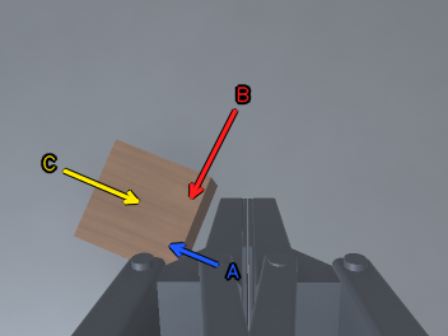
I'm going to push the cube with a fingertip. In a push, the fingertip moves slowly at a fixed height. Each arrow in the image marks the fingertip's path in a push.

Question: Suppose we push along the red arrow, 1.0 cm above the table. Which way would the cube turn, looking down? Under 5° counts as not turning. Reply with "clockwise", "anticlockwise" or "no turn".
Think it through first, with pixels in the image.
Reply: The push goes from [235, 111] to [191, 196].
In the image, it goes mostly down.
The center of mass is at [153, 208]. Projected to the push's height, it's at [158, 209].
The push's line passes right of the center of mass.
Pushing down, right of the center of mass, turns it clockwise.
Answer: clockwise
